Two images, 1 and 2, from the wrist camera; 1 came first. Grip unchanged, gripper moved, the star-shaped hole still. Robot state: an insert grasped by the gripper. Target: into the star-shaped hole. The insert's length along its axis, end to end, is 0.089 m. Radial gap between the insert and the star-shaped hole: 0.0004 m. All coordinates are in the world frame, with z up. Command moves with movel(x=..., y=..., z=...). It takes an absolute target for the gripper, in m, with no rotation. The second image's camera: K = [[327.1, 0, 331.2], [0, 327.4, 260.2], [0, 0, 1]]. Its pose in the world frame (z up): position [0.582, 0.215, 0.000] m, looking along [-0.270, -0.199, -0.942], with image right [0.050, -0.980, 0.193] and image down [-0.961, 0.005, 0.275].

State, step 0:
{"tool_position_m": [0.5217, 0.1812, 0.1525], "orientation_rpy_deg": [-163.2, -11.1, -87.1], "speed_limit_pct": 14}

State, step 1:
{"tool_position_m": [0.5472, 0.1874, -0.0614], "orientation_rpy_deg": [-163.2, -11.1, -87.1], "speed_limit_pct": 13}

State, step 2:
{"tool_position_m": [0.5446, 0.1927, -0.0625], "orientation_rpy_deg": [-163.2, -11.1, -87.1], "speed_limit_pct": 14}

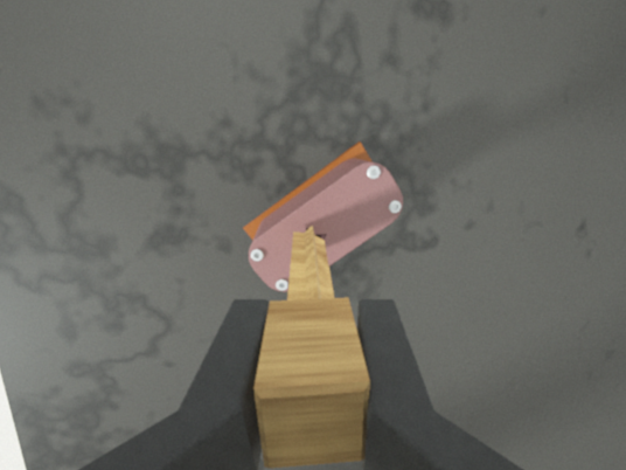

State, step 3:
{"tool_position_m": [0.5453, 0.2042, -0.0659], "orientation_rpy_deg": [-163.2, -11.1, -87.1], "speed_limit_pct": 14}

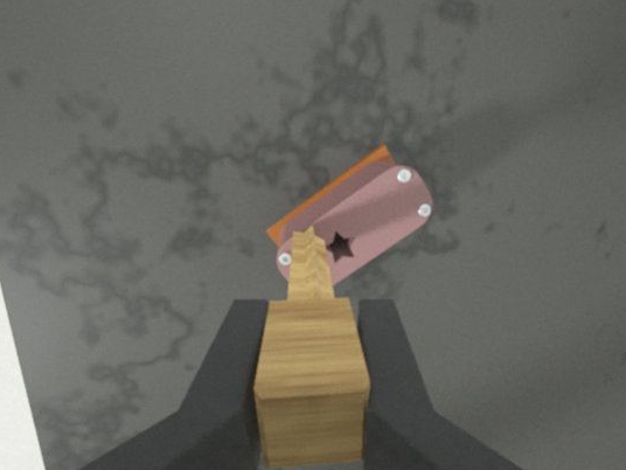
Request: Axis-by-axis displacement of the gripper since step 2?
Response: [0.0007, 0.0115, -0.0034]
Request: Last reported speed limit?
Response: 14%
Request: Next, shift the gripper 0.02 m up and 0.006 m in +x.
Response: movel(x=0.5513, y=0.2042, z=-0.0459)
